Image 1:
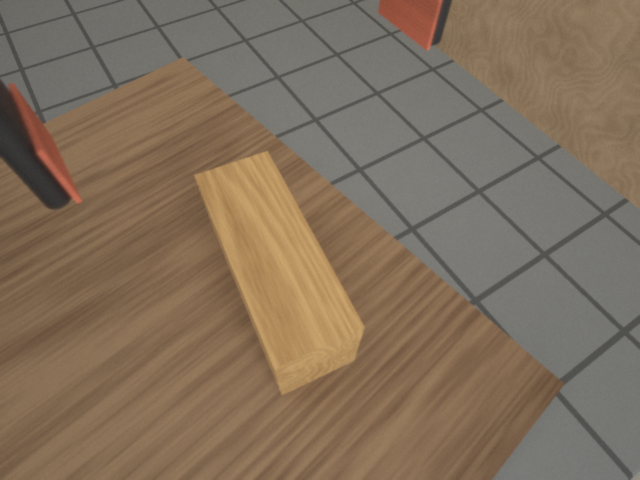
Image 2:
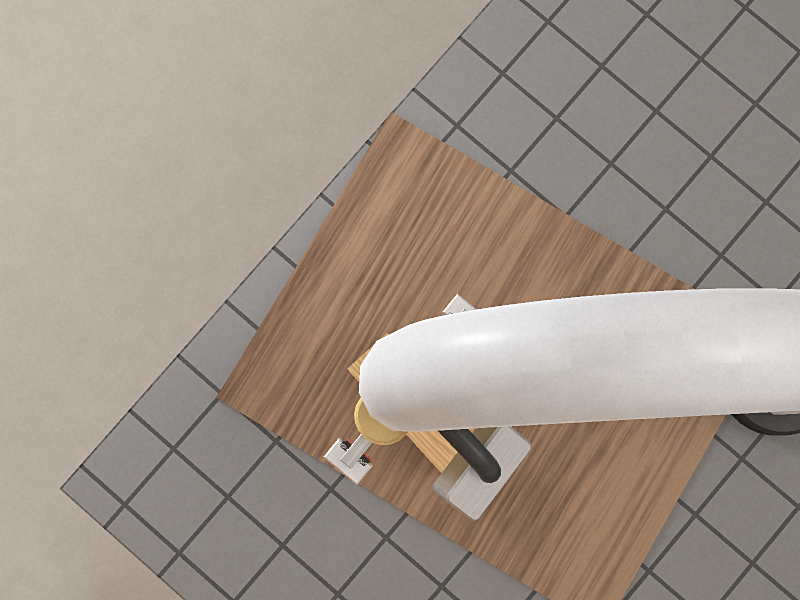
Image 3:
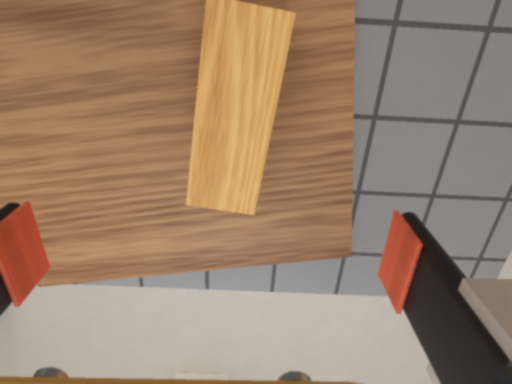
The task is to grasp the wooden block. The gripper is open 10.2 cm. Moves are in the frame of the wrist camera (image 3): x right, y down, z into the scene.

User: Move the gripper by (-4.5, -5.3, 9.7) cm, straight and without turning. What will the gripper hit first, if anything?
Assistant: The wooden block

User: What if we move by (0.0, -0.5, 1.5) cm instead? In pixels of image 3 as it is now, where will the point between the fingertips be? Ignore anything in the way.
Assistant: (220, 220)

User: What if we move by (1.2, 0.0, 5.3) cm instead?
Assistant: (255, 223)
